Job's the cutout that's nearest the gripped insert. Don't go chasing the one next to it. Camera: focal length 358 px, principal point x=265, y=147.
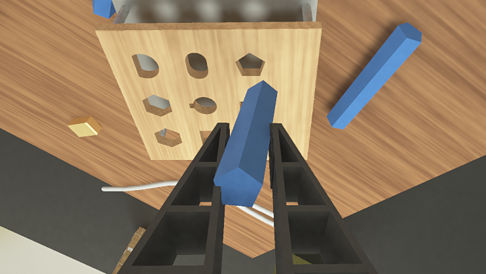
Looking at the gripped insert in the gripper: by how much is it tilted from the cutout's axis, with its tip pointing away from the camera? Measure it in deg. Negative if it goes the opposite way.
21
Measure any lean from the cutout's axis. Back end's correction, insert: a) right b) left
a
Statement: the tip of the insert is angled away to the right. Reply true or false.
true
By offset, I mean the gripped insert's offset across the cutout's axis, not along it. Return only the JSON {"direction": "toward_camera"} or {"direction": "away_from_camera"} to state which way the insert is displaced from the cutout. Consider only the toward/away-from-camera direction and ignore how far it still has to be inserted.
{"direction": "toward_camera"}
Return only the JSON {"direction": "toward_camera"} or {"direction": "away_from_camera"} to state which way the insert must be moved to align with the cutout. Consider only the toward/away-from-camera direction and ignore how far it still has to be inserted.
{"direction": "away_from_camera"}
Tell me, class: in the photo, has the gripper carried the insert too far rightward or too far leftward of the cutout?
It has carried it too far rightward.
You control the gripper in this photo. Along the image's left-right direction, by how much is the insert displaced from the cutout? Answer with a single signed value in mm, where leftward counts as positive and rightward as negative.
-7.0 mm
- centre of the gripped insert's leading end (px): x=262, y=95
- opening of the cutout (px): x=250, y=65
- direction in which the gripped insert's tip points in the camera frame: [0.08, -0.48, 0.87]
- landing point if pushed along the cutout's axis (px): x=263, y=64
